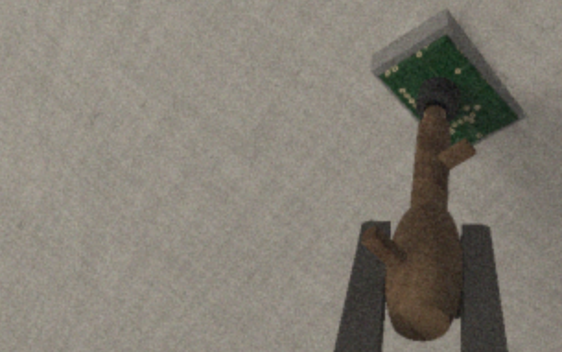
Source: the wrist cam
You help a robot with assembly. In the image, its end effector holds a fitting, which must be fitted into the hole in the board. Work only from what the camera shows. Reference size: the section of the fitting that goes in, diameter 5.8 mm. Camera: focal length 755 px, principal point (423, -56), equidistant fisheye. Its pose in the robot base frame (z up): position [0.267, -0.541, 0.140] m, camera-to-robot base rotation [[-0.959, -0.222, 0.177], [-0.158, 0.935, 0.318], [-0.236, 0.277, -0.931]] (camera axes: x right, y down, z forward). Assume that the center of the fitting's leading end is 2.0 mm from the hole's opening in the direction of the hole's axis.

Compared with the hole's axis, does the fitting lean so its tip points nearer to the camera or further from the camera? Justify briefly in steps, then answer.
Tip at (435, 114)
50 mm back along its center line: (426, 244)
If it were straight, that would be at (405, 251)
The difference has a component of 10.2 px nearer to the camera
At about 3.13 px/mm, that's 10.2 / 3.13 = 3.3 mm
Its tail end leans asin(3.3 / 50) = 4° that way, so its tip points further from the camera
So: further
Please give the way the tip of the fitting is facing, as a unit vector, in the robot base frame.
[0.20, -0.04, -0.98]
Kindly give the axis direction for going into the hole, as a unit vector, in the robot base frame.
[0.12, -0.11, -0.99]
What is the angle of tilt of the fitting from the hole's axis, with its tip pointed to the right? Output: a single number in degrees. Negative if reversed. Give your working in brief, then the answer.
Tip at (435, 114)
50 mm back along its center line: (426, 244)
If it were straight, that would be at (405, 251)
The difference has a component of 19.1 px to the right
At about 4.76 px/mm, that's 19.1 / 4.76 = 4.0 mm
Its tail end leans asin(4.0 / 50) = 5° that way, so its tip points to the left
So: -5
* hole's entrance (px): (436, 109)
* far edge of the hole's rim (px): (434, 119)
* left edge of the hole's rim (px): (424, 107)
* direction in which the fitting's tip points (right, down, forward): [0.05, -0.36, 0.93]
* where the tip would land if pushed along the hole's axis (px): (436, 109)
